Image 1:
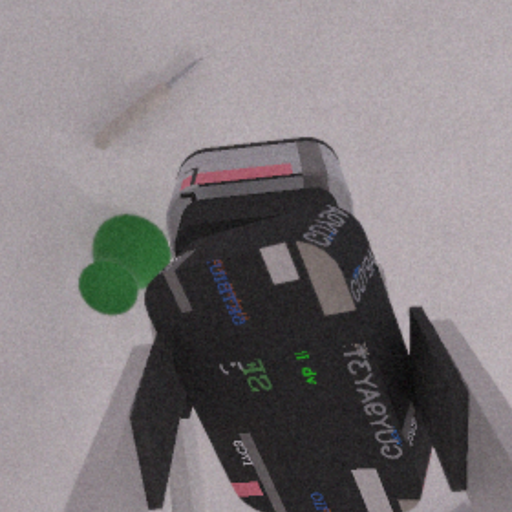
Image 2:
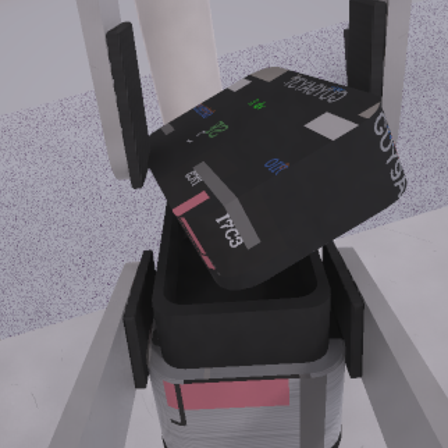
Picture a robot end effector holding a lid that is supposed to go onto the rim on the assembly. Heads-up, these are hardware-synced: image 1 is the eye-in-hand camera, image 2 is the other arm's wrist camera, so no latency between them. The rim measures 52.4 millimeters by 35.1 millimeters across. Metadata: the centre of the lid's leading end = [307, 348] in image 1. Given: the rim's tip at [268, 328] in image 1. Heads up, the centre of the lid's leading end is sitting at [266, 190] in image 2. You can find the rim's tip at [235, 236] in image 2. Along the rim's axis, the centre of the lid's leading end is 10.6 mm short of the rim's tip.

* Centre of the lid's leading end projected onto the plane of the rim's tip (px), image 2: [268, 231]

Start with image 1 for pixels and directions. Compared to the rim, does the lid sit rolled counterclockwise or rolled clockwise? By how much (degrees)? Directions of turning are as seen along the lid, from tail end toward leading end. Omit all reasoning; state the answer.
17° counterclockwise

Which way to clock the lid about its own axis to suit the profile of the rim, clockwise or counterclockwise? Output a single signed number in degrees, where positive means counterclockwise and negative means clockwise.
-17

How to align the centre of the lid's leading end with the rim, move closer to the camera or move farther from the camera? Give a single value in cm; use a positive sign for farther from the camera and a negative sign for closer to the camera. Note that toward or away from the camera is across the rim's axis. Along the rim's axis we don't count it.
0.11

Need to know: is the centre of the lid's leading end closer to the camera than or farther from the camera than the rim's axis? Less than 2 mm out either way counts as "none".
none
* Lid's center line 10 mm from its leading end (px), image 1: [291, 375]
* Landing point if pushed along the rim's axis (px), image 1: [303, 321]
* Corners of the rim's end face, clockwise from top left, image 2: [168, 189], [295, 179], [336, 306], [149, 317]

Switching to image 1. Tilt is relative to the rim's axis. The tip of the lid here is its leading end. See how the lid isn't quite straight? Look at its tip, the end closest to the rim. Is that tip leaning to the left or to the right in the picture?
Right

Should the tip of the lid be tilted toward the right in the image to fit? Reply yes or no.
no
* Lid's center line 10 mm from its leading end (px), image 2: [248, 153]
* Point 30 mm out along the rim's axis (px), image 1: [272, 414]

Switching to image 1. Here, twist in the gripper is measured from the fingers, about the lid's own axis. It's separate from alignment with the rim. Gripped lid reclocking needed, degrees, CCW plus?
-17°
